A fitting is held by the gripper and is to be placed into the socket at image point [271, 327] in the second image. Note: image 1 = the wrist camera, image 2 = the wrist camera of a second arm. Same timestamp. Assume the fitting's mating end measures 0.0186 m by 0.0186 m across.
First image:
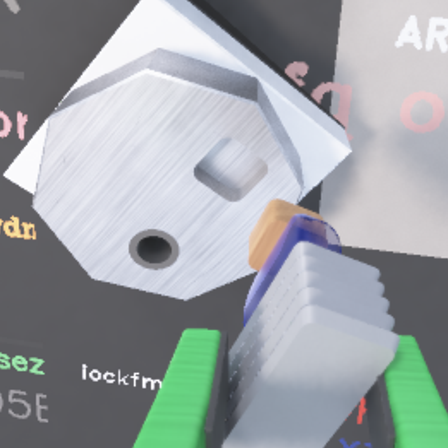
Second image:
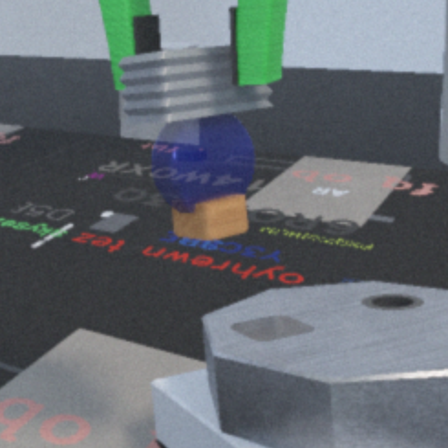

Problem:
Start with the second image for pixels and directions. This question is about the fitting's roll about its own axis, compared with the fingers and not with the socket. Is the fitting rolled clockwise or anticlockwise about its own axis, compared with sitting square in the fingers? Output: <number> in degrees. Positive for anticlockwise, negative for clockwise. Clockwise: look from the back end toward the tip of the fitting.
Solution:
-25.5
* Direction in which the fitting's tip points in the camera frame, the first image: [-0.04, -0.41, 0.91]
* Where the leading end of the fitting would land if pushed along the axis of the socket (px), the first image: [282, 177]
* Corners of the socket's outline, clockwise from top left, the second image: [224, 325], [281, 313], [321, 329], [259, 343]
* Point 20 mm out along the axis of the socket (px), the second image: [265, 264]
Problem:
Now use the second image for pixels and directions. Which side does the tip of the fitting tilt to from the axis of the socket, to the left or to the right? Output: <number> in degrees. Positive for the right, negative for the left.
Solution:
0.0
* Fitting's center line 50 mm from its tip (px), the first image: [296, 368]
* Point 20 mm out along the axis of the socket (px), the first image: [227, 203]
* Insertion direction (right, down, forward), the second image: [0.11, 0.99, 0.08]
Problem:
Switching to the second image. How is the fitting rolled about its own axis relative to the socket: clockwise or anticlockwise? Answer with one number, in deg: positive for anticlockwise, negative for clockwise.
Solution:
15.3
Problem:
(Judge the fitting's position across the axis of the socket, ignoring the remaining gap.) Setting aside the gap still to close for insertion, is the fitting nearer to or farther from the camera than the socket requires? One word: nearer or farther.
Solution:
farther
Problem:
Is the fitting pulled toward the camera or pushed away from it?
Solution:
pushed
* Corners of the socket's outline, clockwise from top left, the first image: [226, 132], [273, 167], [234, 206], [188, 173]
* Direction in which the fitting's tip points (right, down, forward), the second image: [0.11, 0.99, 0.08]
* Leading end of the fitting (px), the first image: [286, 228]
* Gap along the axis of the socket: 29.3 mm
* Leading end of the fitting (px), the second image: [211, 233]
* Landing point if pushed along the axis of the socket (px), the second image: [219, 321]
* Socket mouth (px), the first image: [230, 170]
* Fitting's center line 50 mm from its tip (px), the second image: [196, 79]
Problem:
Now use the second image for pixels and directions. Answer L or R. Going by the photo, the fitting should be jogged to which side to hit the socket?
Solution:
R
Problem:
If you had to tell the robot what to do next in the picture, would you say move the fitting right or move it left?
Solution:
I'd say move it right.
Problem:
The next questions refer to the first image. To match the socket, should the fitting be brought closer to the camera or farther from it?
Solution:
Closer
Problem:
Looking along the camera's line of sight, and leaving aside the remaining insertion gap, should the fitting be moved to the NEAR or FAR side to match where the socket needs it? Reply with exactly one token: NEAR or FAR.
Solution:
NEAR
